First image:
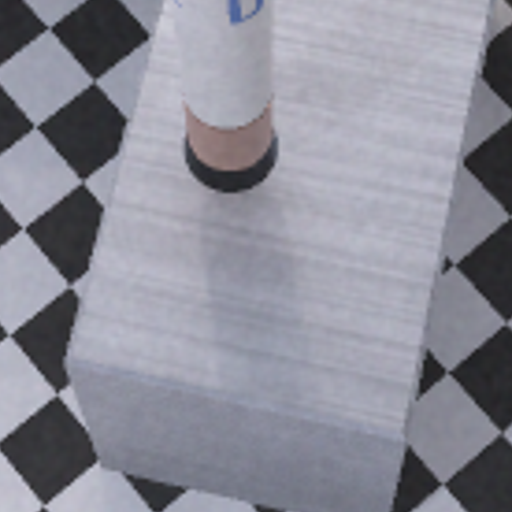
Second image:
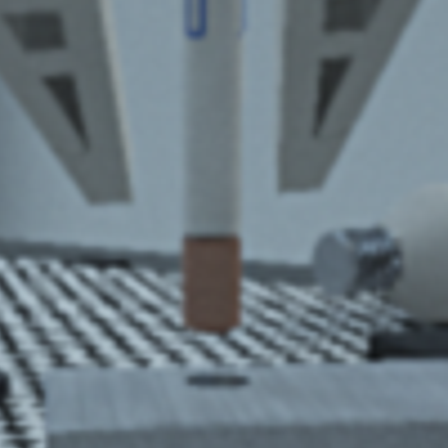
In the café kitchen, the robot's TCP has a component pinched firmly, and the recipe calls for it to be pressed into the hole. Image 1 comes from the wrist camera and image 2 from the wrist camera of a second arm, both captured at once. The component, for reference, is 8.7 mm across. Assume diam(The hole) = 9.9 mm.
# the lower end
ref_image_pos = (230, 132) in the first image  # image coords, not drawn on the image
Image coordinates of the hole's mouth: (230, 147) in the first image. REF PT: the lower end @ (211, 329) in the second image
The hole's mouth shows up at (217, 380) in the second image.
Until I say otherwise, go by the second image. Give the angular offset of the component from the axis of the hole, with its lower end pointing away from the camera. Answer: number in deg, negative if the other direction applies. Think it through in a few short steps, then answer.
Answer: If it were straight, the component would be seen about 79° from end-on
It's seen about 79° from end-on
Its upper end leans 79 - 79 = 0°
Final answer: 0
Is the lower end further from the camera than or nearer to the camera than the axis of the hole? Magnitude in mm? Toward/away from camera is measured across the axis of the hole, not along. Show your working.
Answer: The second image: lower end at (211, 329), hole at (217, 380)
The first image: lower end at (230, 132), hole at (230, 147)
Let g be the gap along the axis, d the offset away from the second image's camera, and s the offset to the right in the second image
s ≈ -0.9 mm
In the second image it looks 7.5 mm out along the axis: 0.97 g + 0.23 d = 7.5
In the first image it looks 0.0 mm across the axis (right is positive): -0.91 d + 0.41 s = 0.0
Solving: g = 7.8 mm, d = -0.4 mm
Final answer: Nearer, 0.4 mm
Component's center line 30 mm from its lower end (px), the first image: (223, 26)
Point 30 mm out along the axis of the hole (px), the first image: (224, 45)
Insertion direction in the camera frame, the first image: [0.03, 0.40, 0.91]
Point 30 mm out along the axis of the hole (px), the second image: (219, 177)
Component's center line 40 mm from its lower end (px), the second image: (212, 48)
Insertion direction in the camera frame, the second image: [-0.01, 0.97, 0.23]
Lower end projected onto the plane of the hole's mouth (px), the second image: (211, 381)
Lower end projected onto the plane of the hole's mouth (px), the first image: (231, 156)
